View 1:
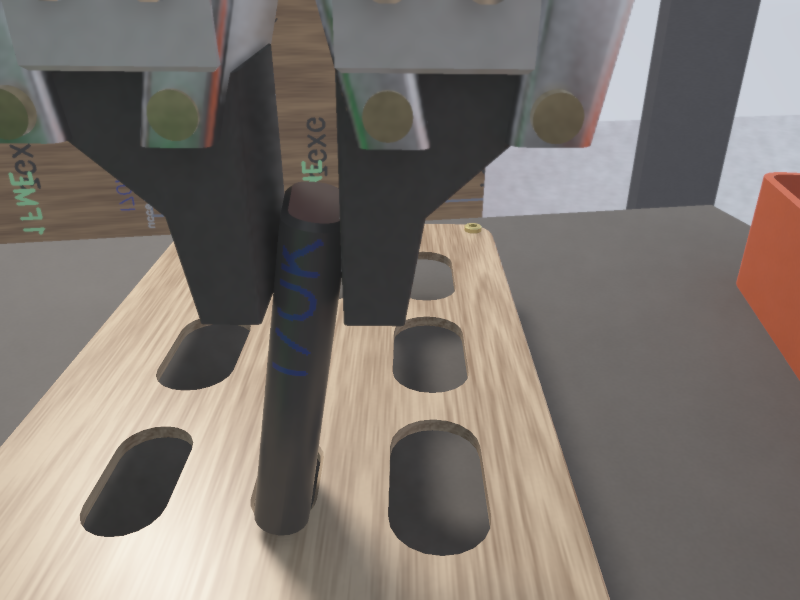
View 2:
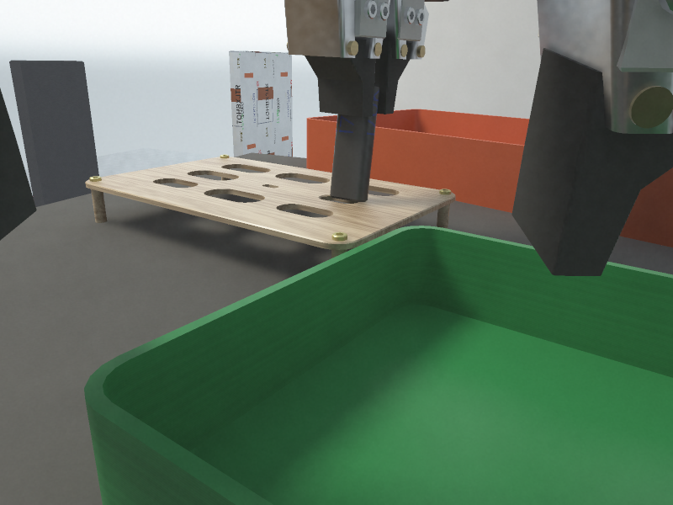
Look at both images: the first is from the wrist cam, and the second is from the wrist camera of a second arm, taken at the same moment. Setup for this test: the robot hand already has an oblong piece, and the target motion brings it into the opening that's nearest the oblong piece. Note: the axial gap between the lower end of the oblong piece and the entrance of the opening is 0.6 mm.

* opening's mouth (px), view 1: (288, 477)
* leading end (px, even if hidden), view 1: (283, 496)
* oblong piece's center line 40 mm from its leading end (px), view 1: (312, 239)
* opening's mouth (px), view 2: (338, 199)
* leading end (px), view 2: (348, 199)
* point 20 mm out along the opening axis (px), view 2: (339, 149)
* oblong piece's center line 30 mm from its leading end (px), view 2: (356, 123)
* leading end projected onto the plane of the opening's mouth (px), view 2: (348, 200)
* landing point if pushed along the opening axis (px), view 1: (283, 499)
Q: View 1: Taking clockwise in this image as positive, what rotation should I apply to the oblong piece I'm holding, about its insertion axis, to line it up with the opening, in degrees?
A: +6°
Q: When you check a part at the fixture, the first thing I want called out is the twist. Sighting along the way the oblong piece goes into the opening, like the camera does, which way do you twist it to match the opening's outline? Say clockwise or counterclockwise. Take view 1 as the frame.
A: clockwise
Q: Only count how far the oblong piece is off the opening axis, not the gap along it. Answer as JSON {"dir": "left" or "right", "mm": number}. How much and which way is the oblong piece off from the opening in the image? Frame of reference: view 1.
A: {"dir": "left", "mm": 1}
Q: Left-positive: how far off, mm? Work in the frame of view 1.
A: 1 mm
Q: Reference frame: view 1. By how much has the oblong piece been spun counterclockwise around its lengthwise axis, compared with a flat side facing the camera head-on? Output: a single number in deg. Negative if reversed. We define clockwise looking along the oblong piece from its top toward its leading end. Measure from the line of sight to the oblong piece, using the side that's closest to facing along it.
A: +1
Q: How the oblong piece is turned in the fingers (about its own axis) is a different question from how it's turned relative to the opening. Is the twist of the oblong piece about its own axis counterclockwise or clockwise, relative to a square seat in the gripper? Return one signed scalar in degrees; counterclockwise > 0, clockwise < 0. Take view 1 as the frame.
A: +6
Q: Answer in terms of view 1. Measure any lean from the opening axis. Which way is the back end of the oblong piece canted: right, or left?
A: It's canted right.
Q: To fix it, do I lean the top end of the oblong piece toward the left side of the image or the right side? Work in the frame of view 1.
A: Left side
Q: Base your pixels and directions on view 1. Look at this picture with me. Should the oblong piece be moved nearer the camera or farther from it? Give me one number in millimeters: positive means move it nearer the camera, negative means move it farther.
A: -5 mm
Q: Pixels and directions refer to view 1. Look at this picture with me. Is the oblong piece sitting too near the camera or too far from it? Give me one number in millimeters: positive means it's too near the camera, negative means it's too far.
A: +5 mm
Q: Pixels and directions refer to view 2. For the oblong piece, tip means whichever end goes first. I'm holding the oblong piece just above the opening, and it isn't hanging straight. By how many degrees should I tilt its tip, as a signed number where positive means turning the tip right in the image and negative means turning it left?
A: 4°
